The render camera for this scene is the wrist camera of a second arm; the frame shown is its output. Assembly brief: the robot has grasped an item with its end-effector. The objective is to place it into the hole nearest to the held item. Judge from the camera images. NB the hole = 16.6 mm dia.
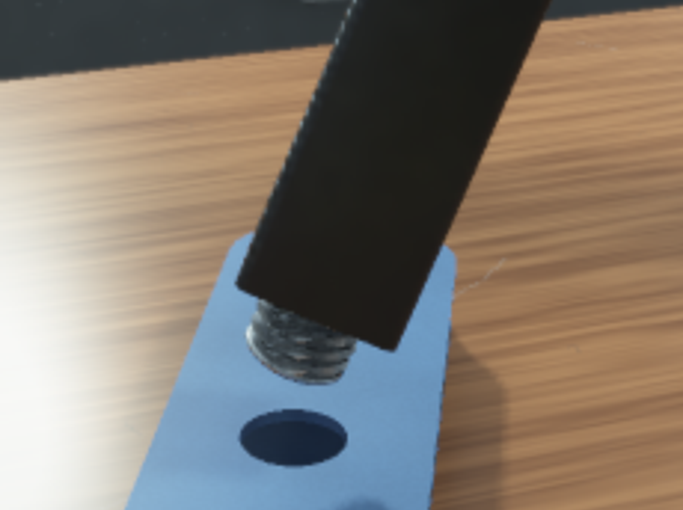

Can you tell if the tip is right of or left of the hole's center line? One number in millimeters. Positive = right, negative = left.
0.0

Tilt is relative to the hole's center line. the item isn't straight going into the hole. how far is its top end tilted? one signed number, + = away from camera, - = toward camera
-2°

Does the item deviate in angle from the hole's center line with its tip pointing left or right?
Left

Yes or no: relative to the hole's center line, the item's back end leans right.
Yes
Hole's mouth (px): (293, 437)
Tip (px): (294, 355)
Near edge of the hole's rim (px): (293, 466)
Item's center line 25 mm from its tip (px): (359, 204)
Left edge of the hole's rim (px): (239, 436)
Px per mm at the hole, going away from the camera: 3.5
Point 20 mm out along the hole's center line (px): (294, 317)
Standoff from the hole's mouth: 14.0 mm
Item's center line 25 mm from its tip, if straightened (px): (295, 189)
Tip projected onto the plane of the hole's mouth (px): (293, 437)
